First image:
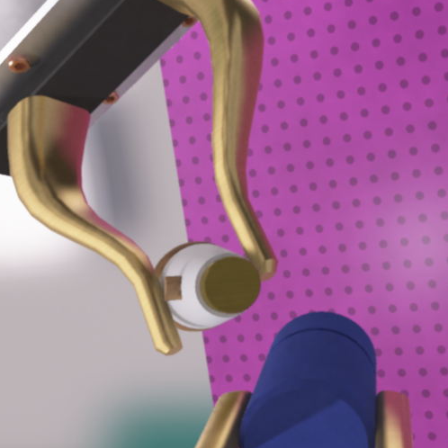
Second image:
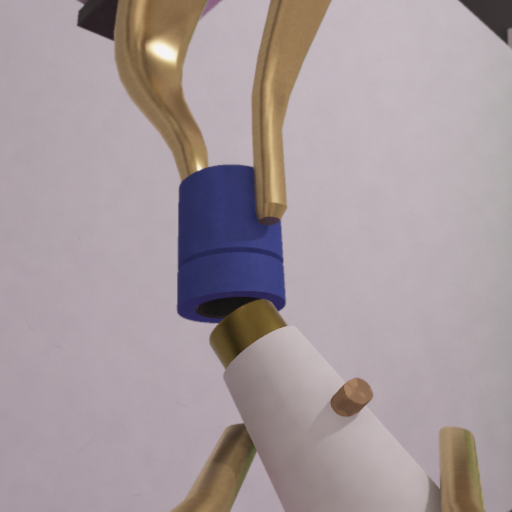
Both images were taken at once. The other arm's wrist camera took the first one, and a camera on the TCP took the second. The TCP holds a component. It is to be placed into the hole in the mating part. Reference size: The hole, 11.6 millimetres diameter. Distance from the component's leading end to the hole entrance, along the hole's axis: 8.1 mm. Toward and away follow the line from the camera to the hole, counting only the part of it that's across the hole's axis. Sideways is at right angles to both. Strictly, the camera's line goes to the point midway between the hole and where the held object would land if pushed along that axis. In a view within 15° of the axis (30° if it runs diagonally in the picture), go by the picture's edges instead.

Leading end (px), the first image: (233, 284)
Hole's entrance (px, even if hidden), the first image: (322, 362)
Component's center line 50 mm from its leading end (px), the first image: (199, 285)
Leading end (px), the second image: (240, 321)
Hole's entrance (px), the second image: (232, 308)
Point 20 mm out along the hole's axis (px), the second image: (235, 429)
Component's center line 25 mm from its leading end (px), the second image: (339, 471)
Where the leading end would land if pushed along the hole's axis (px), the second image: (238, 268)
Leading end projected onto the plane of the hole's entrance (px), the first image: (221, 301)
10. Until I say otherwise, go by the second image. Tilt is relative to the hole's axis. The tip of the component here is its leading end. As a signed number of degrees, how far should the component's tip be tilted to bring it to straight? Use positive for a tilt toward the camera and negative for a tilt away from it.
+8°
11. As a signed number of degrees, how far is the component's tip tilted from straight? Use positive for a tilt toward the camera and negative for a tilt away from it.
-8°
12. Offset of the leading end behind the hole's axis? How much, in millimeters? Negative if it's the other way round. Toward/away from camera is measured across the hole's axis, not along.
-20
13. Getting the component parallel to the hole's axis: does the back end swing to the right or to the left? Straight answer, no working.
Left
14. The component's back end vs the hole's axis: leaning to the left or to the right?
Right
